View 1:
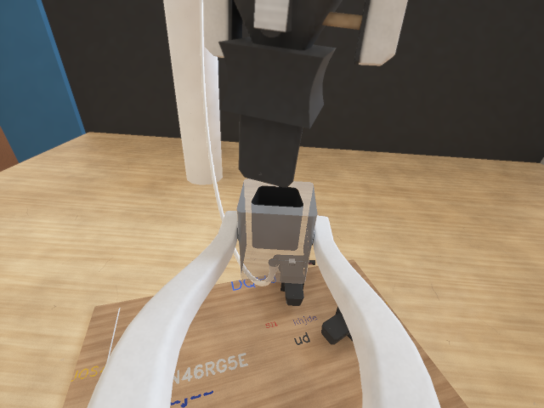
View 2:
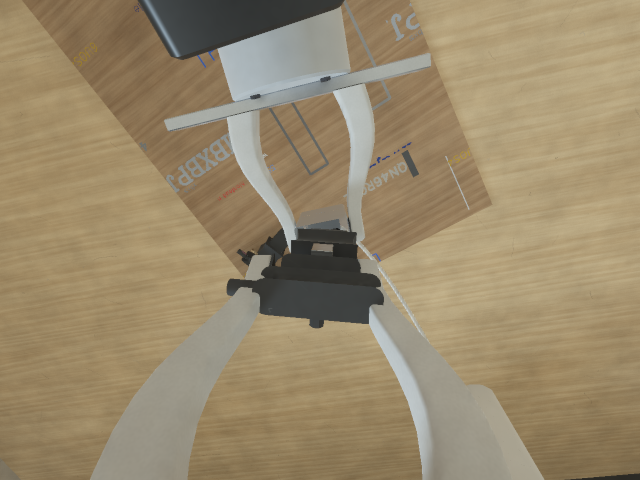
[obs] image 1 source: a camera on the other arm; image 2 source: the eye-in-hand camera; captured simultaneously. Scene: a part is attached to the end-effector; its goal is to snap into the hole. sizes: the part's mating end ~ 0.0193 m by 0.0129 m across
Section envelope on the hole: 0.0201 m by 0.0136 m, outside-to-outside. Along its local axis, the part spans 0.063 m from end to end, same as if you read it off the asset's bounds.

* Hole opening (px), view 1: (277, 195)
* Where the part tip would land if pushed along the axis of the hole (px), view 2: (329, 233)

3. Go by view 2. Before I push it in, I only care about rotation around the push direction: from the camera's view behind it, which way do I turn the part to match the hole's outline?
Counterclockwise

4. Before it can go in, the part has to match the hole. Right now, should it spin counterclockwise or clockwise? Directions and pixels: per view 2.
counterclockwise
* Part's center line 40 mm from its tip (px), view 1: (283, 43)

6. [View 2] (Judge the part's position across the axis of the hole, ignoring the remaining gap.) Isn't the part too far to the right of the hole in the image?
Yes

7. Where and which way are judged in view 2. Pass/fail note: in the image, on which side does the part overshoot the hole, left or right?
Right
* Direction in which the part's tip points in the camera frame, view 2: [0.10, -0.33, 0.94]
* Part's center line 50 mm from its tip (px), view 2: (320, 283)
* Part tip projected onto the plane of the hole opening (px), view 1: (268, 202)

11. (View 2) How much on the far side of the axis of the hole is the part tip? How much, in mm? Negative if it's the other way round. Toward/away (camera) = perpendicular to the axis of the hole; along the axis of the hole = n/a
-5.4

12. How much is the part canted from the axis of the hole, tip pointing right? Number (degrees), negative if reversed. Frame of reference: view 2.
4

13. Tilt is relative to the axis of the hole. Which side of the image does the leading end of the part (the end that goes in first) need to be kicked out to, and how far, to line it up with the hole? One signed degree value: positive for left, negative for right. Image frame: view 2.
4°

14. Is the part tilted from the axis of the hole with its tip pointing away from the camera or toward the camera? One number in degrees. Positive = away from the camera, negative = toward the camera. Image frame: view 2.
-1

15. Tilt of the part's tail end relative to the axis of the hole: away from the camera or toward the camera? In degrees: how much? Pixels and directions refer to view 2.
Away, 1°
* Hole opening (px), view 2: (324, 242)
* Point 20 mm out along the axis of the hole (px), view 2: (324, 255)
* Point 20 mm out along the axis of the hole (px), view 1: (280, 149)
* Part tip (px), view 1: (269, 175)
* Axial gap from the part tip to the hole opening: 12.1 mm
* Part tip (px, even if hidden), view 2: (329, 239)
